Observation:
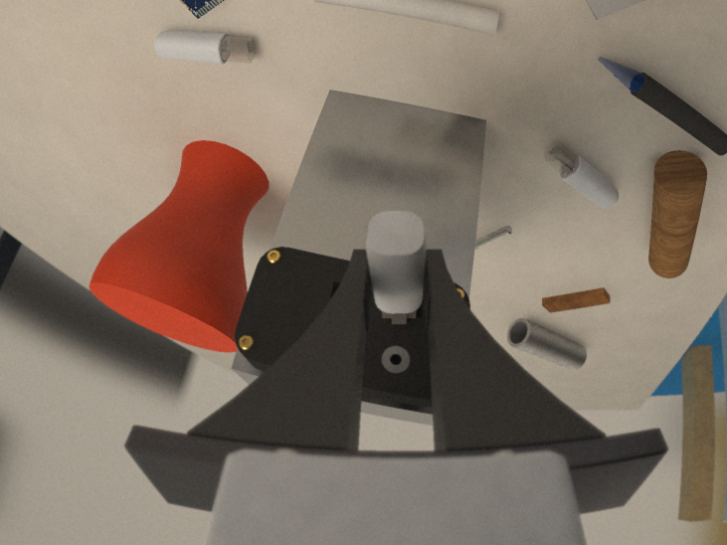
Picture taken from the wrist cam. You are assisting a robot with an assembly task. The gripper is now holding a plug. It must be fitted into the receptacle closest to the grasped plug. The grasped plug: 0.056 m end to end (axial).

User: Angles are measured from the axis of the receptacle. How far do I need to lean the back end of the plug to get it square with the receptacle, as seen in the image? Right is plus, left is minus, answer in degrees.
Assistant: 6°
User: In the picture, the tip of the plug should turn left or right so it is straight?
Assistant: left
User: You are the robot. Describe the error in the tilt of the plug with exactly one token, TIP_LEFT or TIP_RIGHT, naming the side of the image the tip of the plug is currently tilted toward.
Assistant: TIP_RIGHT
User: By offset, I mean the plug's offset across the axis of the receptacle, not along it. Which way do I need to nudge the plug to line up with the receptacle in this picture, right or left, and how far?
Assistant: Right, 1.8 mm
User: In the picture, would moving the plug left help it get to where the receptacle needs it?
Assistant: No
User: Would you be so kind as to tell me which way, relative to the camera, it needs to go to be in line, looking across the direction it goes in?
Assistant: Away from the camera
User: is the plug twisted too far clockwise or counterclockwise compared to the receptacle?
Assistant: counterclockwise
